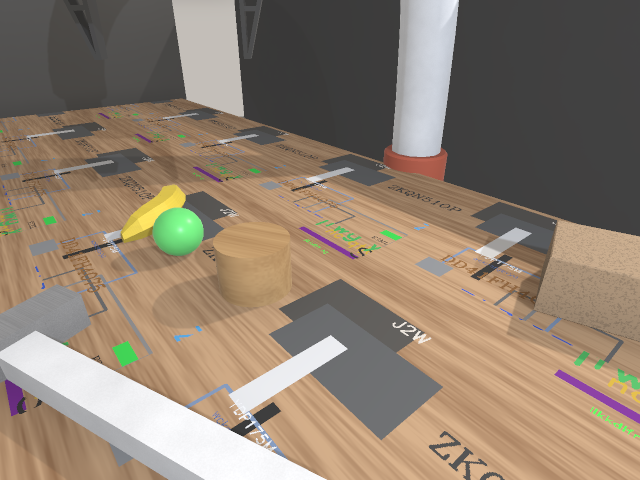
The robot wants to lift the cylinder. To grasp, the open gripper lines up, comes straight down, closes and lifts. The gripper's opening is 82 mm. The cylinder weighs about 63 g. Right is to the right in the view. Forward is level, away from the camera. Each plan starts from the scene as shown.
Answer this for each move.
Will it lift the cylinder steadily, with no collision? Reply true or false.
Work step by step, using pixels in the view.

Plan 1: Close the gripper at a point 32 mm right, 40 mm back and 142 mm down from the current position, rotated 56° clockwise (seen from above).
Open fingertips: (212, 265) and (273, 320)
Their height above the table: 22 mm
Way in: a finger hits the cylinder at (213, 241).
Answer: false

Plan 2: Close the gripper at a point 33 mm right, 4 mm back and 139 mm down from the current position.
Open fingertips: (193, 263) and (303, 258)
Their height above the table: 24 mm
Way in: clear.
The fingers overlap it by 18 mm from their tips.
Width at the pads: 56 mm
Once gripped, the pads press on it head-on.
Weight: about 63 g
Center of mass: (254, 262), 2 mm horizontally from the middle of where it's gripped
The pads can hold that.
Answer: true

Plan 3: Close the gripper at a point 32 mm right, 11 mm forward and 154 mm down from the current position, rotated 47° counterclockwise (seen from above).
Open fingertips: (211, 289) and (286, 246)
Their height above the table: 10 mm
Way in: clear.
The fingers overlap it by 32 mm from their tips.
Width at the pads: 54 mm
Once gripped, the pads press on it about 10° from head-on.
Weight: about 63 g
Center of mass: (254, 262), 11 mm horizontally from the middle of where it's gripped
The pads can hold that.
Answer: true

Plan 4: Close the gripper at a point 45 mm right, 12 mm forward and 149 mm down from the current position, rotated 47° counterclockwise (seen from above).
Open fingertips: (227, 283) and (300, 241)
Their height above the table: 14 mm
Way in: a finger hits the cylinder at (217, 251).
Answer: false

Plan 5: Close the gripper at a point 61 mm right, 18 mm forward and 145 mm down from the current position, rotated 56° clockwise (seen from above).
Open fingertips: (261, 234) and (320, 273)
Their height above the table: 18 mm
Way in: clear.
The fingers overlap it by 24 mm from their tips.
They meet a corner or a slope.
That's too steep for friction to hold.
Answer: false

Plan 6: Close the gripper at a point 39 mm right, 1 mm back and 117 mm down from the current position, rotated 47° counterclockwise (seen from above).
Open fingertips: (209, 254) and (291, 214)
Their height above the table: 46 mm
Way in: clear.
Between the pads: nothing. They close 4 mm short of it.
Answer: false

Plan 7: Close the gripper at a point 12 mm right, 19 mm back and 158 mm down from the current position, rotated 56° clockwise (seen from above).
Open fingertips: (196, 268) and (248, 319)
Their height above the table: 5 mm
Way in: clear.
The fingers overlap it by 37 mm from their tips.
They only catch its edge, so the first finger pushes it aside.
Answer: false

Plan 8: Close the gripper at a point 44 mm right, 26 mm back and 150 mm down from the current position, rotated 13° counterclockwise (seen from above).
Open fingertips: (201, 299) and (314, 278)
Their height above the table: 14 mm
Way in: clear.
The fingers overlap it by 28 mm from their tips.
They meet a corner or a slope.
That's too steep for friction to hold.
Answer: false
